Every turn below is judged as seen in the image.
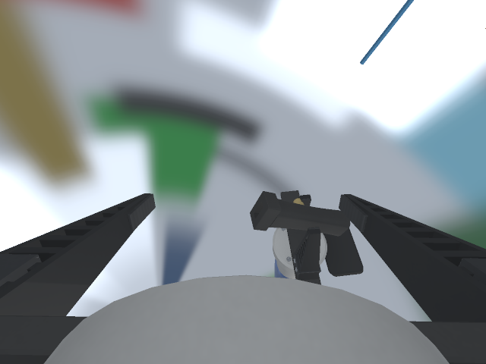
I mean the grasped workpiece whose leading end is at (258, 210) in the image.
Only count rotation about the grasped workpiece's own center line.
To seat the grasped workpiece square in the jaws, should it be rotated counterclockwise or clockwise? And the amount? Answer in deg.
Clockwise, 16°
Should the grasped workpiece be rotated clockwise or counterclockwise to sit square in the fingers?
Clockwise
